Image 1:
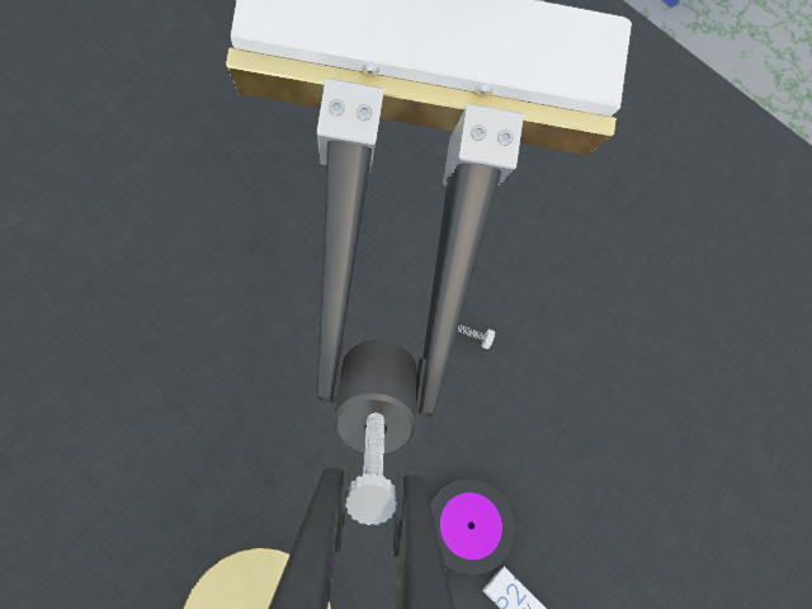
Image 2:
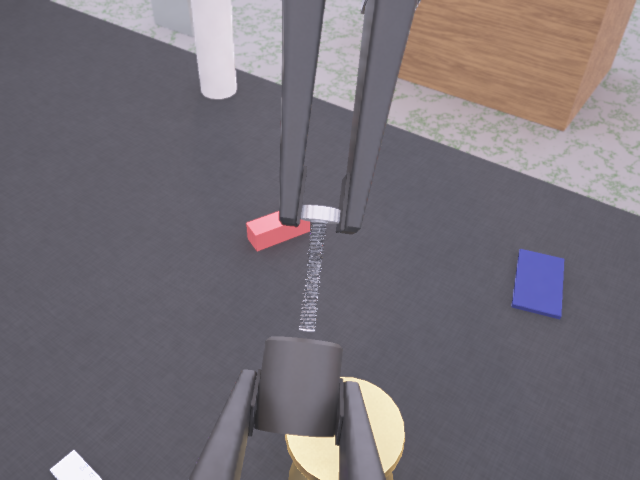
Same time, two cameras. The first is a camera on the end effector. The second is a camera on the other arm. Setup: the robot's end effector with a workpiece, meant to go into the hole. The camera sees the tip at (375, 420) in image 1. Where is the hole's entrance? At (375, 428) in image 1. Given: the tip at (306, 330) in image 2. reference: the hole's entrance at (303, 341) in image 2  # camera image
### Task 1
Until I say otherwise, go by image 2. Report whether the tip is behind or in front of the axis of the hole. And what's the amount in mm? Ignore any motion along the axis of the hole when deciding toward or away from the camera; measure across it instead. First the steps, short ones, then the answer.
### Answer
Image 2: tip at (306, 330), hole at (303, 341)
Image 1: tip at (375, 420), hole at (375, 428)
Let g be the gap along the axis, d the offset away from image 2's camera, and s the offset to the right in image 2
s ≈ 0.8 mm
In image 2 it looks 3.2 mm out along the axis: 1.0 g - 0.08 d = 3.2
In image 1 it looks -2.3 mm out along the axis: 0.69 g + 0.72 d - 0.07 s = -2.3
Solving: g = 2.7 mm, d = -5.7 mm
Answer: 5.7 mm in front
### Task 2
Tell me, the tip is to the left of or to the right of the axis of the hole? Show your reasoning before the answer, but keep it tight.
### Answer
Tip at (306, 330), hole at (303, 341)
Gap along the axis ≈ 2.8 mm
Pushed straight in, it lands at (305, 339)
Its miss has a component of 2.6 px to the right
Scale that way ≈ 3.34 px/mm
Offset = 2.6 / 3.34 = 0.8 mm
Answer: right
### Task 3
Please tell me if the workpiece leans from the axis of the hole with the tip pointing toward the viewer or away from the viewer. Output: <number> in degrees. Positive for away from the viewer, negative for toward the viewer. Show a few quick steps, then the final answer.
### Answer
Tip at (306, 330)
30 mm back along its center line: (318, 230)
If it were straight, that would be at (317, 233)
The difference has a component of 4.7 px toward the viewer
At about 0.86 px/mm, that's 4.7 / 0.86 = 5.5 mm
Its tail end leans asin(5.5 / 30) = 11° that way, so its tip points away from the viewer
Answer: +11
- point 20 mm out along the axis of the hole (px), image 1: (371, 481)
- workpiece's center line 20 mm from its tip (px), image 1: (373, 462)
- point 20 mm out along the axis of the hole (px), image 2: (310, 276)
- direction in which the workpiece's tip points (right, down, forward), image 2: [-0.11, 0.99, -0.06]
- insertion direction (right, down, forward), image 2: [-0.11, 0.96, -0.25]
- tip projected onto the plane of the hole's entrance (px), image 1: (376, 413)
